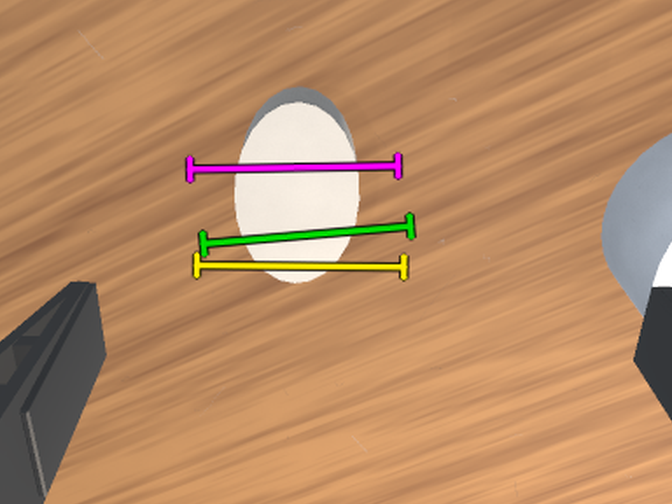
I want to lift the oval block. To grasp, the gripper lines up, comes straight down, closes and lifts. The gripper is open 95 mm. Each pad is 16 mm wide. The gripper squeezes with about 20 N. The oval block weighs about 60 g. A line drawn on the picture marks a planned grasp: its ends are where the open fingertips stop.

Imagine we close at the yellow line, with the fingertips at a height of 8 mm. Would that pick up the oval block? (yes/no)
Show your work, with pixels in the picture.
Open fingertips: [196, 265] and [403, 267]
Way in: clear.
The fingers overlap it by 11 mm from their tips.
They meet a corner or a slope.
That's too steep for friction to hold.
Answer: no
